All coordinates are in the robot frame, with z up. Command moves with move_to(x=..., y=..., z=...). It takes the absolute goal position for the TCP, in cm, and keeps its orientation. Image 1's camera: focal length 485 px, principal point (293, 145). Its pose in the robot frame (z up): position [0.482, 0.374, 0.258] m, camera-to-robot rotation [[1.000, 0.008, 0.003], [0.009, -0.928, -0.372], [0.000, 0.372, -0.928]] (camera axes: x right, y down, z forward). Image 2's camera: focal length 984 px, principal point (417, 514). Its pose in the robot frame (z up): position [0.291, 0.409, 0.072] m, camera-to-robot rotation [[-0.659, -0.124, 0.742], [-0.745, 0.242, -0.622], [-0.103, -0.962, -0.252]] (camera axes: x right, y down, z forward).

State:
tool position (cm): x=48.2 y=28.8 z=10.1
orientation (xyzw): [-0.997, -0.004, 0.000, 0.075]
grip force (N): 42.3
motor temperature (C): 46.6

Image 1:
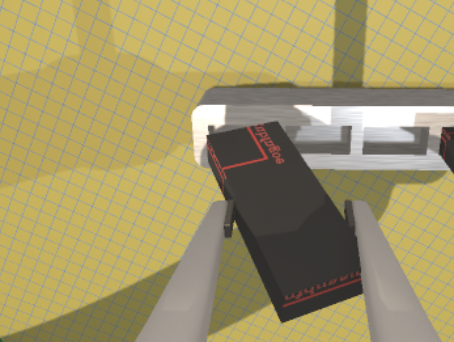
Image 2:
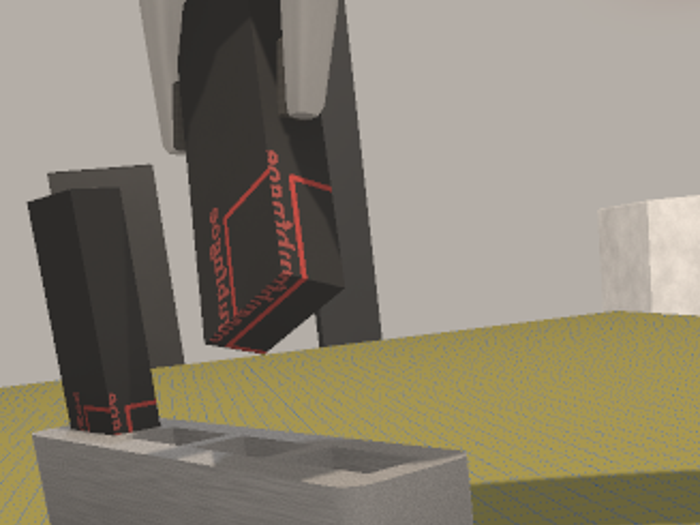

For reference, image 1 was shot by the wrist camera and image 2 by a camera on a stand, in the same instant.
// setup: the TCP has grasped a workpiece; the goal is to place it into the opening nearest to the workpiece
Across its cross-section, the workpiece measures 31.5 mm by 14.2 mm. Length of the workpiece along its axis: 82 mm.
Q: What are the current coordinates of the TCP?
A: x=48.2 y=28.8 z=10.1

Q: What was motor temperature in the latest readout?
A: 46.6 C
